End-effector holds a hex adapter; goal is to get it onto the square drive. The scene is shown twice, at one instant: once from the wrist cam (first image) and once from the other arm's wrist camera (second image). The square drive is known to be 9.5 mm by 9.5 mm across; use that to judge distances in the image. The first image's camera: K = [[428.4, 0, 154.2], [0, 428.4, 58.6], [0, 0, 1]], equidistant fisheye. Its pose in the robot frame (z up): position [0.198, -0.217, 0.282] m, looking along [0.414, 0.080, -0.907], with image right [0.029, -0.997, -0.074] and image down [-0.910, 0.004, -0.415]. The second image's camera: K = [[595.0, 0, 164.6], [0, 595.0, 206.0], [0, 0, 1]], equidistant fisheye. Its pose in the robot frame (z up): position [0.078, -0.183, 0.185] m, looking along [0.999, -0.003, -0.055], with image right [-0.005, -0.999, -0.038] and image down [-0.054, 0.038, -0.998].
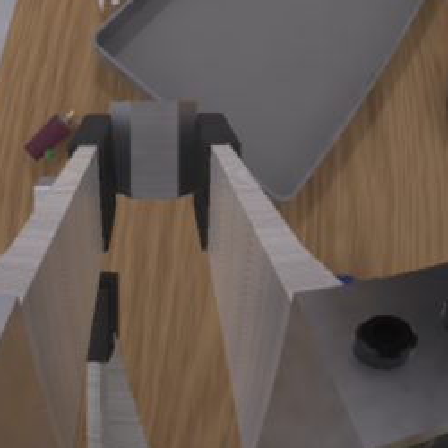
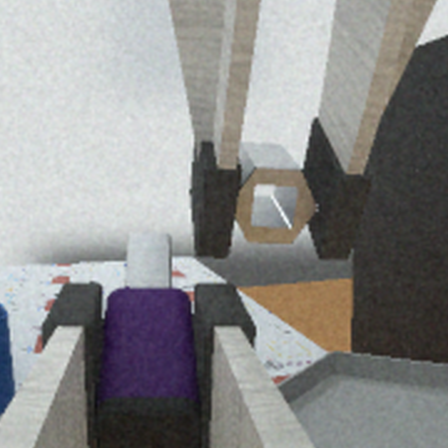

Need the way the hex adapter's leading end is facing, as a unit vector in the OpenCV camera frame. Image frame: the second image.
[0.03, 0.35, -0.94]
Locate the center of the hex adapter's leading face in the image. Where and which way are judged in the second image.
(274, 206)
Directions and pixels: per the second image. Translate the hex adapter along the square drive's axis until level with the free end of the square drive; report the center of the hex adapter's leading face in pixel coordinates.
(275, 210)
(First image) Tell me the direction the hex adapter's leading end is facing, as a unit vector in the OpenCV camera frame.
[0.01, 0.99, -0.12]
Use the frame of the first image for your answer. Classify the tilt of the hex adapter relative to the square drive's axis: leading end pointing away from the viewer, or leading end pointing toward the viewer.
Toward
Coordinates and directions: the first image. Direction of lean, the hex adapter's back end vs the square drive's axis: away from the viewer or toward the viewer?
Away
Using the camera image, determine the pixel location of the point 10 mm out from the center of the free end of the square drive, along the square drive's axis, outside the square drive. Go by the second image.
(148, 224)
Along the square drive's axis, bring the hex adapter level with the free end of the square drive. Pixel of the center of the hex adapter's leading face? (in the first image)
(154, 198)
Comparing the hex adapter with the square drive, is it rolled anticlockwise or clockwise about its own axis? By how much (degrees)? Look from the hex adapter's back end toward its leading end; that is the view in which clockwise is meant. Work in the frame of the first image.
Anticlockwise, 2°
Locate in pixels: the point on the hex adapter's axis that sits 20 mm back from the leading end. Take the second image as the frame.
(258, 179)
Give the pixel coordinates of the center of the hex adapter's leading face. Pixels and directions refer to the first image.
(154, 191)
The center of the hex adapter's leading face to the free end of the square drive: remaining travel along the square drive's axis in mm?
2 mm
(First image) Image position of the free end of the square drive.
(53, 181)
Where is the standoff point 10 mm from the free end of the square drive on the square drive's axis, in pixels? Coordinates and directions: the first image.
(51, 147)
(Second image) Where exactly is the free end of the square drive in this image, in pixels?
(148, 248)
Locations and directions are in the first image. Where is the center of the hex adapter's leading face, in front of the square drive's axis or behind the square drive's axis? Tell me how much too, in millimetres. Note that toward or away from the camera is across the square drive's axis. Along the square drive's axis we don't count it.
In front, 15 mm
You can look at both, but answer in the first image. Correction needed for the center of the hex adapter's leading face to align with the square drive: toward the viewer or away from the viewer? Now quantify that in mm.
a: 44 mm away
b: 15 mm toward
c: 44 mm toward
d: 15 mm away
d
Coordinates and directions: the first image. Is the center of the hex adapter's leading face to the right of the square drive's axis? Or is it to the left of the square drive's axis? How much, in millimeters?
Right, 26 mm
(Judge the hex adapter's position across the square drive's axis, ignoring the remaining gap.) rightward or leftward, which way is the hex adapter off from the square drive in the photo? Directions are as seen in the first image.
rightward
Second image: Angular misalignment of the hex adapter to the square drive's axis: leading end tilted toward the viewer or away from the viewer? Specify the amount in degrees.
Toward, 10°
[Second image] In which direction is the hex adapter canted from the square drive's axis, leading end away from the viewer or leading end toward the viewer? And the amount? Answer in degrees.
Toward, 10°
